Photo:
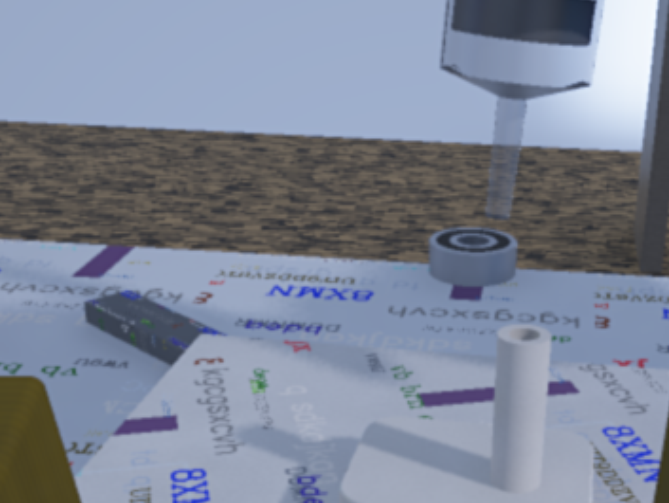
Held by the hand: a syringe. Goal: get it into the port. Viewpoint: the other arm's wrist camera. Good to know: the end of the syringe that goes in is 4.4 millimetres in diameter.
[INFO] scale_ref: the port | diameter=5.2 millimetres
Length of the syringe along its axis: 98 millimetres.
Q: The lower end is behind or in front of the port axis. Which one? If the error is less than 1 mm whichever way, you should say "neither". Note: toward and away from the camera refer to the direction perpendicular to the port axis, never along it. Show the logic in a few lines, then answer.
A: Lower end at (497, 216), port at (524, 334)
Gap along the axis ≈ 19.8 mm
Pushed straight in, it lands at (491, 340)
Its miss has a component of 7.5 px toward the viewer
Scale that way ≈ 2.41 px/mm
Offset = 7.5 / 2.41 = 3.1 mm
Final answer: In front

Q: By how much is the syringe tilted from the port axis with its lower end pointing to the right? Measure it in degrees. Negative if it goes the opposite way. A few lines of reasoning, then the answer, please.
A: Lower end at (497, 216)
20 mm back along its center line: (515, 77)
If it were straight, that would be at (503, 78)
The difference has a component of 11.2 px to the right
At about 7.07 px/mm, that's 11.2 / 7.07 = 1.6 mm
Its upper end leans asin(1.6 / 20) = 5° that way, so its lower end points to the left
Final answer: -5

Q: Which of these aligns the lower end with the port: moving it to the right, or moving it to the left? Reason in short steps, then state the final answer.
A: Lower end at (497, 216), port at (524, 334)
Gap along the axis ≈ 19.8 mm
Pushed straight in, it lands at (491, 340)
Its miss has a component of 32.4 px to the left
Scale that way ≈ 6.33 px/mm
Offset = 32.4 / 6.33 = 5.1 mm
Final answer: Right
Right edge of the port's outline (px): (540, 335)
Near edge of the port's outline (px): (524, 340)
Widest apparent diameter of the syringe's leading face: 23 px
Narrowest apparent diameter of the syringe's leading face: 5 px
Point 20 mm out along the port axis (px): (531, 211)
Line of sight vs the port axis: 68 degrees
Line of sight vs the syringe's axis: 78 degrees
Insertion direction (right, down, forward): [-0.02, 0.89, 0.45]
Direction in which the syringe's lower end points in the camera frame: [-0.11, 0.92, 0.38]
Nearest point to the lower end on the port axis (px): (531, 212)
